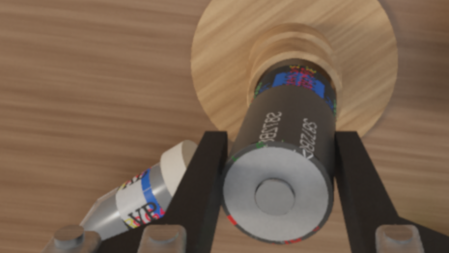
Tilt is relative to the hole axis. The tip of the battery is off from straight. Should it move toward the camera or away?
away

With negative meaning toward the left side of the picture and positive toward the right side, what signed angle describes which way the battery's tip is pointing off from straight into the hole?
+7°

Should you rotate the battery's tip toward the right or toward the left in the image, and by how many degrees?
Toward the left, 7°

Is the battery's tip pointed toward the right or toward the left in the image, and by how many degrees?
Toward the right, 7°
